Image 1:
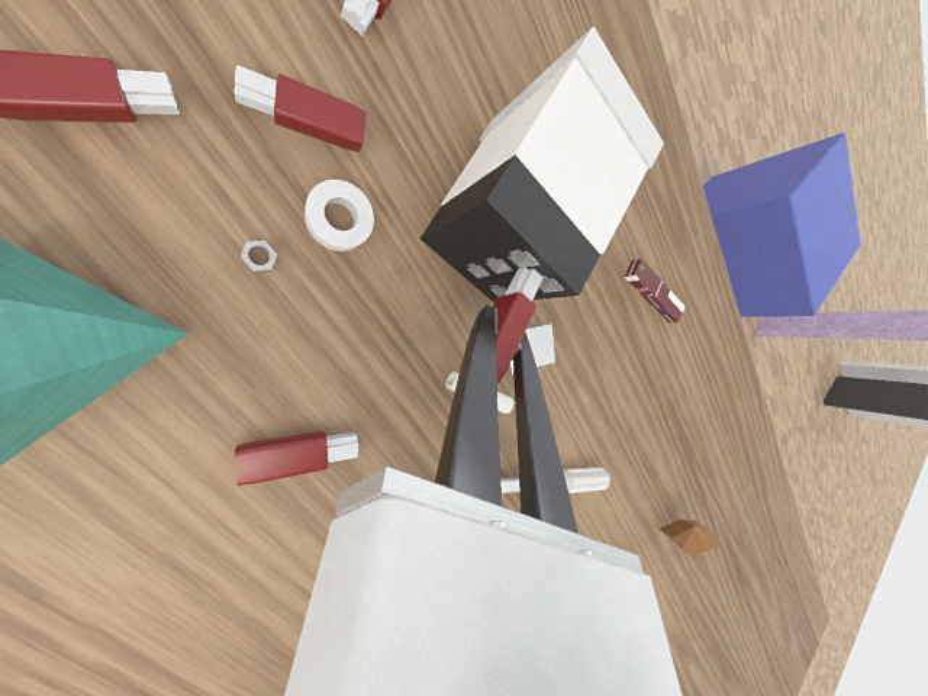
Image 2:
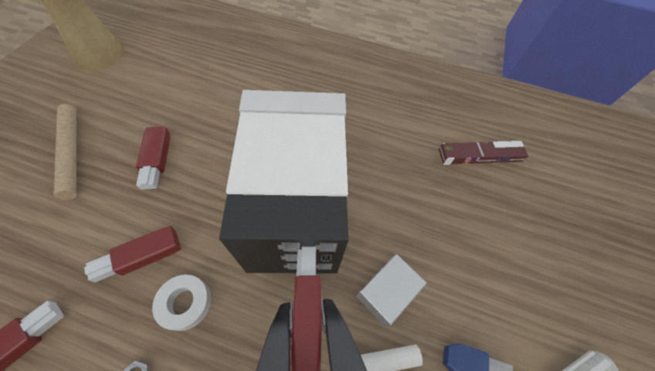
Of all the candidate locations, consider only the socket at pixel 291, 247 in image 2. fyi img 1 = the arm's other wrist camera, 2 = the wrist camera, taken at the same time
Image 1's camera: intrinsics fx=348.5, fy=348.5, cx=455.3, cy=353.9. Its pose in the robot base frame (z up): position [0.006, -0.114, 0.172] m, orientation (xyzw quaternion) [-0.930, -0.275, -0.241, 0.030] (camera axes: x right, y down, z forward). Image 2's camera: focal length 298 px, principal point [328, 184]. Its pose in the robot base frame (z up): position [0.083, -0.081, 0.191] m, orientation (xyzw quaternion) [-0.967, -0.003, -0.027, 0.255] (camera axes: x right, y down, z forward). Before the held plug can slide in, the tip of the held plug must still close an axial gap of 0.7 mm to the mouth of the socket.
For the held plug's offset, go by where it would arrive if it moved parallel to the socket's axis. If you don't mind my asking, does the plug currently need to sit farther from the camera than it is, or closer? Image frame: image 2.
closer

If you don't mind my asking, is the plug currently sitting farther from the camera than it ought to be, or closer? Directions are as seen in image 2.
farther

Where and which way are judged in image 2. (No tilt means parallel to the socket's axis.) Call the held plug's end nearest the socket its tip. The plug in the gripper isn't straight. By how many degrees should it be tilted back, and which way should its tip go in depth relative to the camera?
5.9°, tip toward the camera

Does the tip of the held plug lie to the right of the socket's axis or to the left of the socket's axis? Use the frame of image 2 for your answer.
Right

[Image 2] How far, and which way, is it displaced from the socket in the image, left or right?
9 mm right

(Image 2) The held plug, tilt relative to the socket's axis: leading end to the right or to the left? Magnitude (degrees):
0.1° right

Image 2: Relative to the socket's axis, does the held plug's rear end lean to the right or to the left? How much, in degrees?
0.1° left
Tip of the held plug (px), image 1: [529, 275]
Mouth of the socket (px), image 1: [523, 260]
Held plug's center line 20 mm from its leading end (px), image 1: [512, 310]
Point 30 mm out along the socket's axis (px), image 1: [490, 316]
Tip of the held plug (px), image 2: [308, 251]
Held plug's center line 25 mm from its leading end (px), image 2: [307, 303]
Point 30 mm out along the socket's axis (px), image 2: [287, 313]
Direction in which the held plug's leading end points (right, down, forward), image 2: [-0.02, -0.81, 0.58]
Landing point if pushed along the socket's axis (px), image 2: [309, 249]
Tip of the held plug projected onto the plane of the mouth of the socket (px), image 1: [530, 274]
